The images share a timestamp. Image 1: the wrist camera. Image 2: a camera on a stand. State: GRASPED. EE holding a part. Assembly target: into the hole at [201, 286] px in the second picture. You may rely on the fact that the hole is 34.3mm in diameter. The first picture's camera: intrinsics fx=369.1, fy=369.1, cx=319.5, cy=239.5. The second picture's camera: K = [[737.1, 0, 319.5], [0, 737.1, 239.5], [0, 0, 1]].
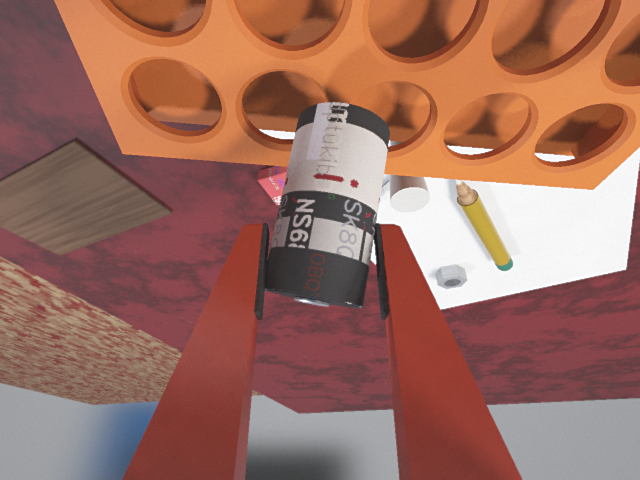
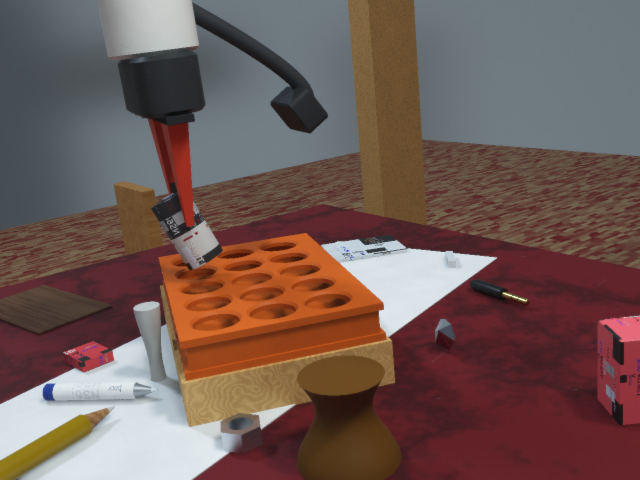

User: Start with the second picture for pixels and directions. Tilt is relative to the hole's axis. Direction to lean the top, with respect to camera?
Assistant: Toward the camera.
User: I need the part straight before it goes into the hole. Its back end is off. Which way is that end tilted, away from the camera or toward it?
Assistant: Away from the camera.
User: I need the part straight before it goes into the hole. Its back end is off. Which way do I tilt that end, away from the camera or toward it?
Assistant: Toward the camera.
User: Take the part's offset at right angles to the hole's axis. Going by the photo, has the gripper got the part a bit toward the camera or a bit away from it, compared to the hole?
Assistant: A bit away from the camera, 21 mm.
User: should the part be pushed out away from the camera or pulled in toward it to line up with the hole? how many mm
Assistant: pulled in toward the camera, 21 mm
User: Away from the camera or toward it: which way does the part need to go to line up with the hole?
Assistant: toward
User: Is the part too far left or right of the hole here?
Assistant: right
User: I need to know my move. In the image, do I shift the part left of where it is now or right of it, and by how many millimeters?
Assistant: Left of it, 7 mm
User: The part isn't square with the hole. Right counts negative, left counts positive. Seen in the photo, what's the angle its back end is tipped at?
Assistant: 23°
